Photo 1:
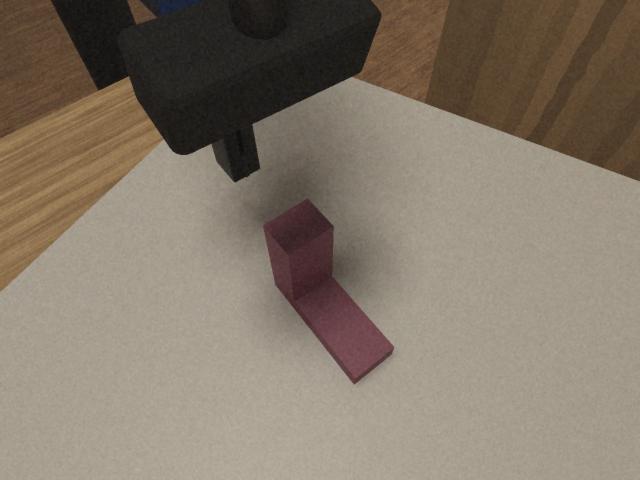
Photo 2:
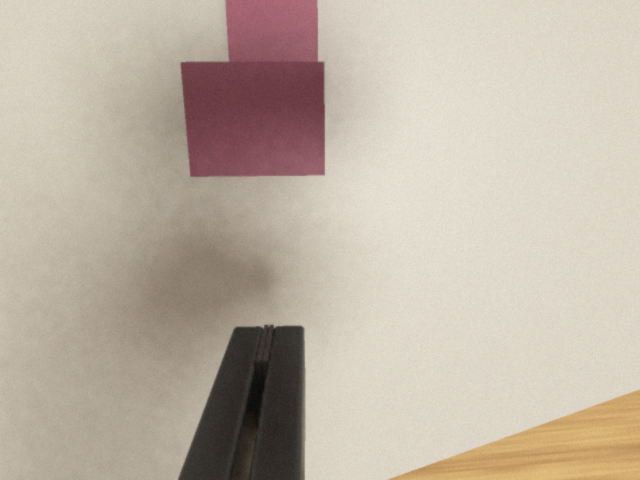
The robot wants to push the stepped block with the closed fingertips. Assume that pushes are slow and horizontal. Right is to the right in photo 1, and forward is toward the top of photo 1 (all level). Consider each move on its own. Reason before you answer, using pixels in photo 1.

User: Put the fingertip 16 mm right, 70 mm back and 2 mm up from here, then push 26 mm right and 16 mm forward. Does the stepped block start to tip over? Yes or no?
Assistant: Center of mass: (314, 281)
Path: (257, 277) to (314, 247)
The push is 59 mm up, and the edge of the base is 14 mm past the center of mass.
Tipping takes table friction over about 0.2, and most tables have more.
Answer: Yes

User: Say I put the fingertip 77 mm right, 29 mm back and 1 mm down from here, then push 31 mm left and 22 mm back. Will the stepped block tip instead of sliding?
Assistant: Center of mass: (314, 281)
Path: (383, 208) to (323, 245)
The push is 56 mm up, and the edge of the base is 13 mm past the center of mass.
Tipping takes table friction over about 0.2, and most tables have more.
Answer: Yes.
